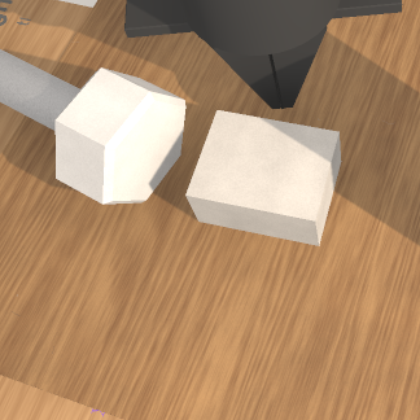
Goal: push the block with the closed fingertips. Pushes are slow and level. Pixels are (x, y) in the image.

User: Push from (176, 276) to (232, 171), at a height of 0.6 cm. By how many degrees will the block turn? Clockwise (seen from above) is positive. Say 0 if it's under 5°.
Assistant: 38
